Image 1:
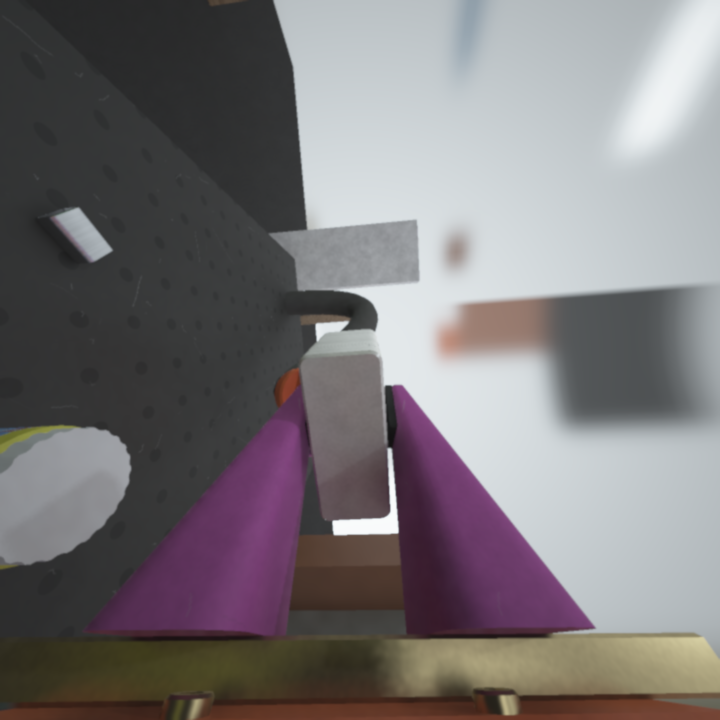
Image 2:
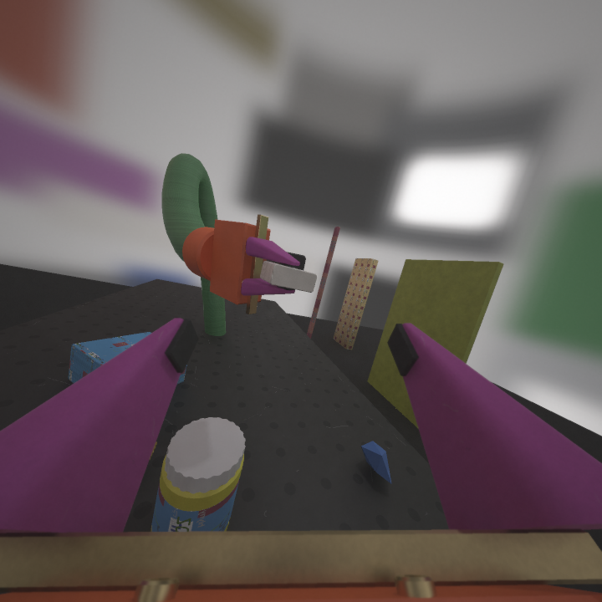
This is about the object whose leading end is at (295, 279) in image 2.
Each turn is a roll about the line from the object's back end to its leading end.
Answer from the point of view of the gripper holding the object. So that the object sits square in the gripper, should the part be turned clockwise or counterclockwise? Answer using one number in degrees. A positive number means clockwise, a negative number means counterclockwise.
6
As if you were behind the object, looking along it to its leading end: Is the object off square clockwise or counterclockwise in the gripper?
Counterclockwise
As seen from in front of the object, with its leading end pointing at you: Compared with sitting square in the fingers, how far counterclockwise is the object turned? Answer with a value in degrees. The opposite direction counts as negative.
-6
